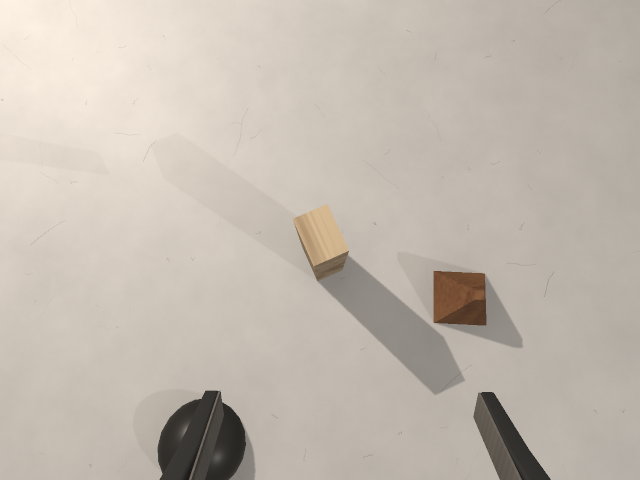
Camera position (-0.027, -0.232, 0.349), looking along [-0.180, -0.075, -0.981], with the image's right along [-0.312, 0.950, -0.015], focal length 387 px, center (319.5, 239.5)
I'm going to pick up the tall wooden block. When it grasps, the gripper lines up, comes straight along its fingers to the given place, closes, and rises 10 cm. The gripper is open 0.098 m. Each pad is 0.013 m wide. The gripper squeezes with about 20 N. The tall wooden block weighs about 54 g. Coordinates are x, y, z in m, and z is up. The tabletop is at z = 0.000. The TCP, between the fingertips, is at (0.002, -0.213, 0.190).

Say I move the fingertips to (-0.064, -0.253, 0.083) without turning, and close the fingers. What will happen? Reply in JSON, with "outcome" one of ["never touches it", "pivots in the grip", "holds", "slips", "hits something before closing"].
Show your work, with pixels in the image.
Open fingertips: (243, 255) and (384, 255)
Their height above the table: 0.083 m
Way in: clear.
The fingers overlap it by 0.025 m from their tips.
Width at the pads: 0.030 m
Once gripped, the pads press on it head-on.
Weight: about 54 g
Center of mass: (321, 248)
The pads can hold that.
Answer: {"outcome": "holds"}

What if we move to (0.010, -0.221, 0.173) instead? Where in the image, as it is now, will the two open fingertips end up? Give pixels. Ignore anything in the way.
(209, 409) and (439, 410)

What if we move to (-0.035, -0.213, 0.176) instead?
(260, 313) and (483, 313)

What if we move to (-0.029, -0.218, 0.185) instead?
(242, 322) and (478, 323)

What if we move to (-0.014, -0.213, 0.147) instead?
(256, 352) and (450, 353)
